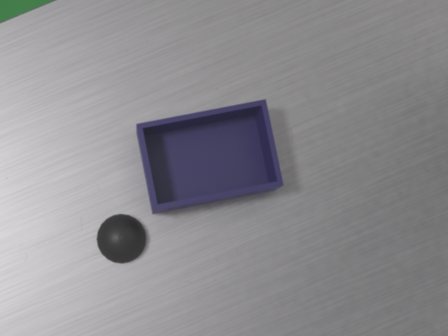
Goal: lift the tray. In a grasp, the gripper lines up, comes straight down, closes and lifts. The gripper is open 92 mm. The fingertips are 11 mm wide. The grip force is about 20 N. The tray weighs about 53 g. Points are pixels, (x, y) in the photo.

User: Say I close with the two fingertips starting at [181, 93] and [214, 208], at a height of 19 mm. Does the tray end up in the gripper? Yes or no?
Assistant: Yes
